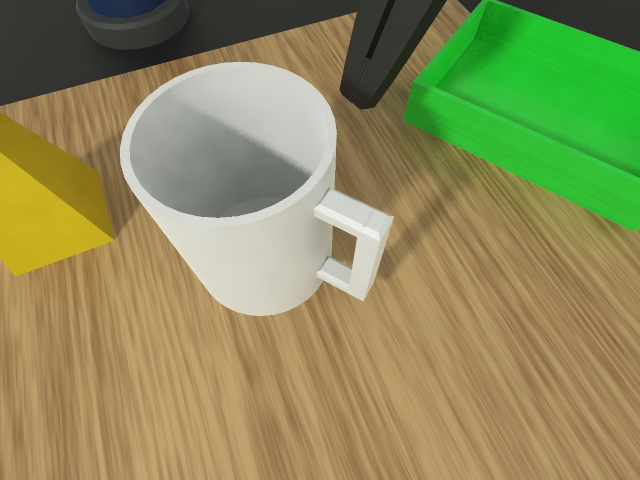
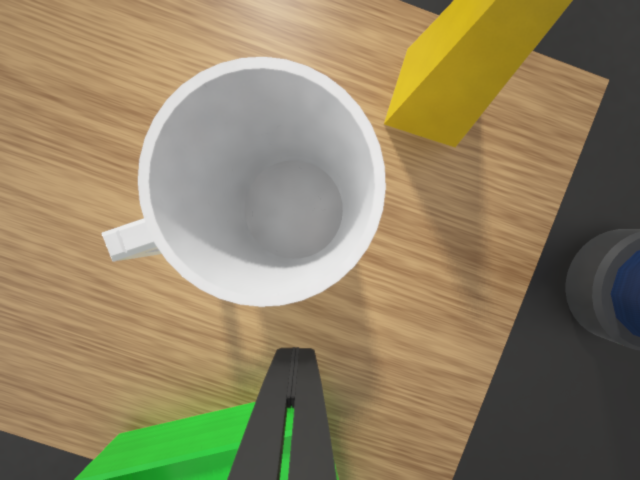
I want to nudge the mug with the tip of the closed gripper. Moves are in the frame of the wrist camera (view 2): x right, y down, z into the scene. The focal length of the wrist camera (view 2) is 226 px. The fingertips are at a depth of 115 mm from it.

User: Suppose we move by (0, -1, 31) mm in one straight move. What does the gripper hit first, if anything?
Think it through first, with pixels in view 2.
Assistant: Path of the gripper's tip: (296, 352) to (300, 326)
Height above the table: 65 mm to 33 mm
Nothing is in the way.
Answer: Nothing
